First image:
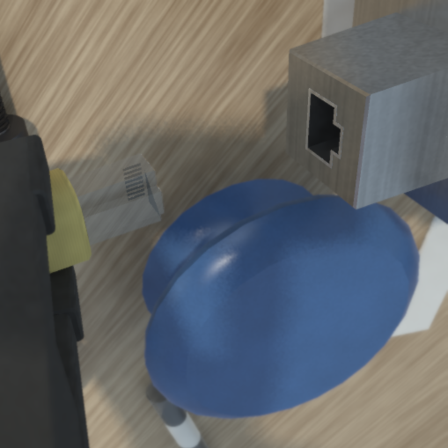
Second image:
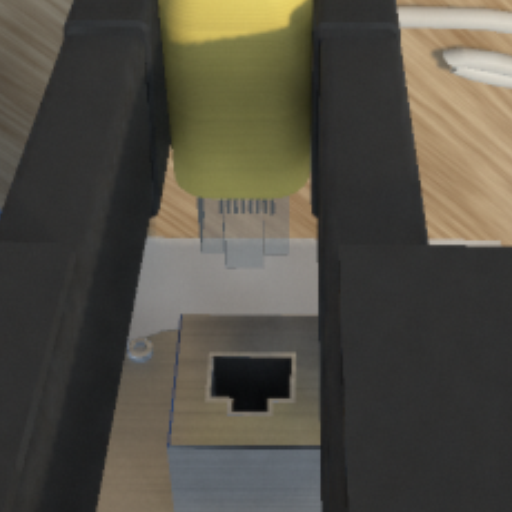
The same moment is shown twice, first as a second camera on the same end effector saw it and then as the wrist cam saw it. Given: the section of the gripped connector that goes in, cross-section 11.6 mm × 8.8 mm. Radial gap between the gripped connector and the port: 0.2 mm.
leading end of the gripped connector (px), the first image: (151, 186)
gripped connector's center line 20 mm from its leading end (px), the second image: (242, 131)
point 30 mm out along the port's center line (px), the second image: (247, 251)
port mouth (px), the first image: (320, 128)
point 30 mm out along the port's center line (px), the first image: (168, 180)
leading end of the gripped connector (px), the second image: (246, 235)
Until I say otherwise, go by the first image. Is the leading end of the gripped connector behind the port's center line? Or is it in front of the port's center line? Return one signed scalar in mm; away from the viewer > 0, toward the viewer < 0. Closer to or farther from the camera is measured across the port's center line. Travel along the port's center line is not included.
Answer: +0.1
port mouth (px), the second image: (251, 377)
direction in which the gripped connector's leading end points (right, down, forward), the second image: [-0.01, 0.78, 0.62]
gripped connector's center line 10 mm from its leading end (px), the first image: (101, 204)
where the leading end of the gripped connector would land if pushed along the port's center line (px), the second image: (250, 377)
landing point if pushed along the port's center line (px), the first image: (320, 128)
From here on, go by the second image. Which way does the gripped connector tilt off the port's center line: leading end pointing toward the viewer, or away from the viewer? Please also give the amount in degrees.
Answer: 0 deg
